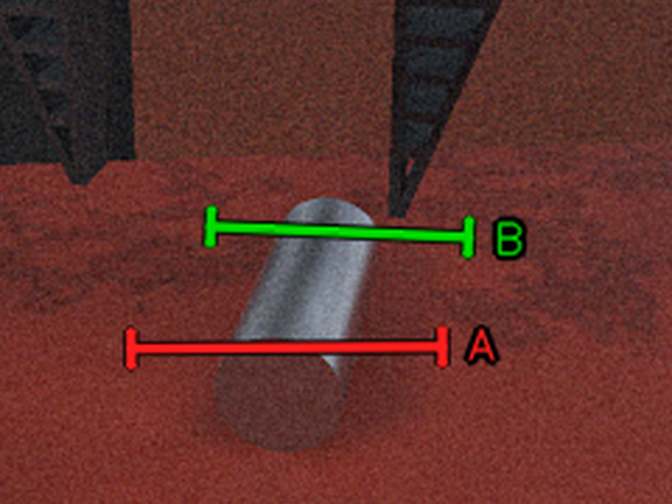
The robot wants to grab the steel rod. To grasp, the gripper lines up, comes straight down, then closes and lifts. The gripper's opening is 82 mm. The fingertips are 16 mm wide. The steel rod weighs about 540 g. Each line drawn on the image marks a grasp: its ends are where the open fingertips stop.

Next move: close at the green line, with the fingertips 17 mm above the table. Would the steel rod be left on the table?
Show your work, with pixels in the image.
Open fingertips: (210, 226) and (468, 237)
Way in: clear.
The fingers overlap it by 10 mm from their tips.
They only catch its edge, so the first finger pushes it aside.
Answer: Yes.
